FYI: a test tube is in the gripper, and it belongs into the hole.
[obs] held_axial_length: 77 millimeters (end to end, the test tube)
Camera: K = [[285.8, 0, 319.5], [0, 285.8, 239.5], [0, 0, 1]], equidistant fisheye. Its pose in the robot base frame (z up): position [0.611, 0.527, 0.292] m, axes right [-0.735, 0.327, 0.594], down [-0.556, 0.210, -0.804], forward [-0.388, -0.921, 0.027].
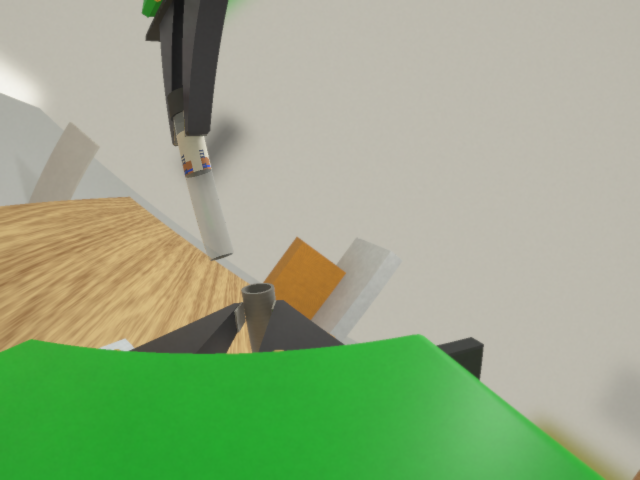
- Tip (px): (221, 256)
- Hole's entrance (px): (257, 288)
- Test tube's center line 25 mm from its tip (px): (205, 201)
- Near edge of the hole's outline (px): (258, 292)
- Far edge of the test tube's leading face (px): (222, 255)
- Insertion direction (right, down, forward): [0.07, 0.98, 0.18]
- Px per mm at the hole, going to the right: 2.0
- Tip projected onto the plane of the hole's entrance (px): (228, 300)
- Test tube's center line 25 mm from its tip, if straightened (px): (215, 199)
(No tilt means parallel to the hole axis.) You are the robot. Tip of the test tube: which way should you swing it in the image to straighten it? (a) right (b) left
b
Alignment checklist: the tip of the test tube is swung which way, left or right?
right
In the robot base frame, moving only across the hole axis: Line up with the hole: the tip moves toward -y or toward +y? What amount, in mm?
11.6 mm -y
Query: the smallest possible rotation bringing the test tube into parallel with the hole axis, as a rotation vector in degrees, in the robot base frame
[-4, -10, 2]
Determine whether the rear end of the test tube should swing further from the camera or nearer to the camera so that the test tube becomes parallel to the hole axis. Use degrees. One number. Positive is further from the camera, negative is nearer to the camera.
-4
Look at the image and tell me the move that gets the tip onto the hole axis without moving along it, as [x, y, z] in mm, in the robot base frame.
[-11.7, -11.6, 9.4]
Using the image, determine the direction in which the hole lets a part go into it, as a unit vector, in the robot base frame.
[-0.66, 0.07, -0.74]
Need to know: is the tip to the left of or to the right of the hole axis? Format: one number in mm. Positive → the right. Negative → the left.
-14.7
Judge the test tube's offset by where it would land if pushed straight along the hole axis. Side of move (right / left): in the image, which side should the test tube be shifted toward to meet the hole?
Right
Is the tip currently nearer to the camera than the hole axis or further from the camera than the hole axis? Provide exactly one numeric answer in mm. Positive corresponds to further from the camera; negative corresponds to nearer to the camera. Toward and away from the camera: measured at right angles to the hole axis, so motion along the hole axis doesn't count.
-12.0
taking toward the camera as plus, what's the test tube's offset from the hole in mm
+12.0 mm
